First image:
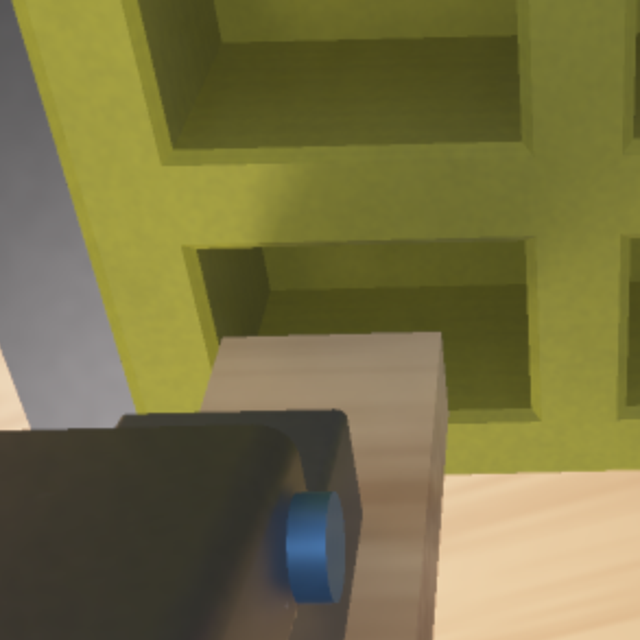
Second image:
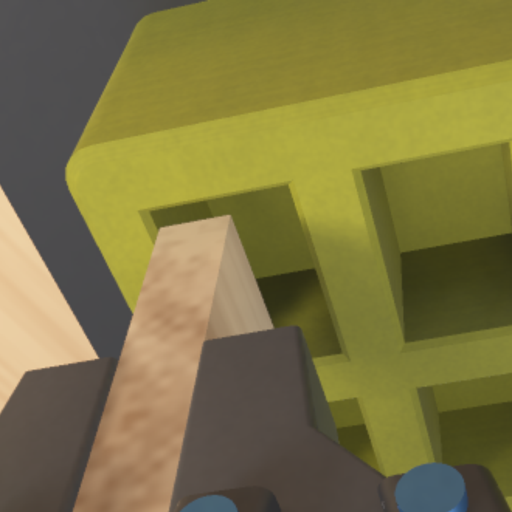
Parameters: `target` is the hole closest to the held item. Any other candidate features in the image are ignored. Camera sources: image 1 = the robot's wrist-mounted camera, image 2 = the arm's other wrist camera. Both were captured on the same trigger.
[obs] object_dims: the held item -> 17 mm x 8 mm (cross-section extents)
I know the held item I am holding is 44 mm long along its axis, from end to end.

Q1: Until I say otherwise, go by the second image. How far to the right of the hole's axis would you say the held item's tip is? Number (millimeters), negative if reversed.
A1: -3.7
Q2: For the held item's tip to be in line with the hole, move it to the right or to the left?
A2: right
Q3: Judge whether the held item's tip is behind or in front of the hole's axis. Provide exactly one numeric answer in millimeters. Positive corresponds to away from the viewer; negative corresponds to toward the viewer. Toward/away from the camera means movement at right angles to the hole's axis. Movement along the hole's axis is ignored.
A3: -1.4
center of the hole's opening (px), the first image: (371, 338)
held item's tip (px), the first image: (338, 374)
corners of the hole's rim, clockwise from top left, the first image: (194, 254), (525, 246), (531, 414), (233, 421)
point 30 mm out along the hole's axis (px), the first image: (327, 615)
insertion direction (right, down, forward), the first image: [-0.01, -0.67, 0.74]
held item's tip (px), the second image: (220, 281)
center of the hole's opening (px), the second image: (251, 291)
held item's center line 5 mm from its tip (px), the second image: (215, 309)
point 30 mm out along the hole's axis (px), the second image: (220, 490)
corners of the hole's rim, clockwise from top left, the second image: (147, 215), (287, 188), (342, 357), (221, 377)
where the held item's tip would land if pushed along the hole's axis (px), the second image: (221, 276)
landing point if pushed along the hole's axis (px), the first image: (340, 367)
